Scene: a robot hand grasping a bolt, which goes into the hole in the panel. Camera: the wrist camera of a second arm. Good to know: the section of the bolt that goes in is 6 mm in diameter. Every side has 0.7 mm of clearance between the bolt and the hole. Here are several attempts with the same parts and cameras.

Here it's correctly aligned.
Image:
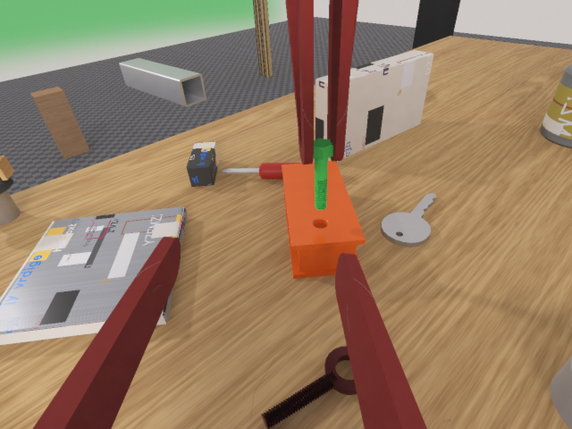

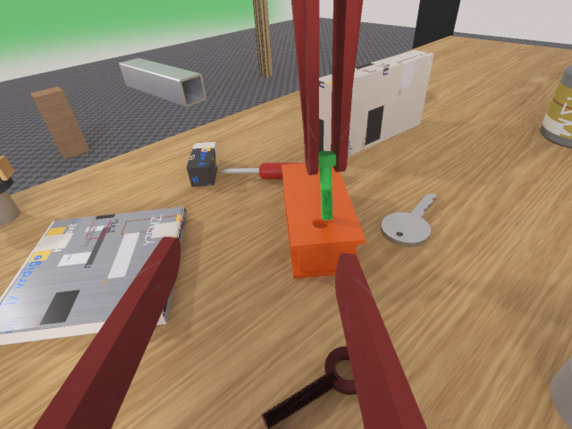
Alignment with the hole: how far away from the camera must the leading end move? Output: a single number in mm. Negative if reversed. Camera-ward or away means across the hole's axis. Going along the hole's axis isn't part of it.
-3.4
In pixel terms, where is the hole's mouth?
(320, 223)

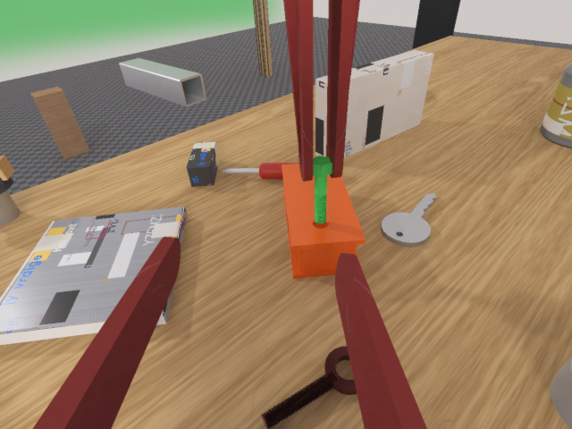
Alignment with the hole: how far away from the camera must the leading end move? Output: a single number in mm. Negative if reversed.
-0.1
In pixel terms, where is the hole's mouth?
(320, 223)
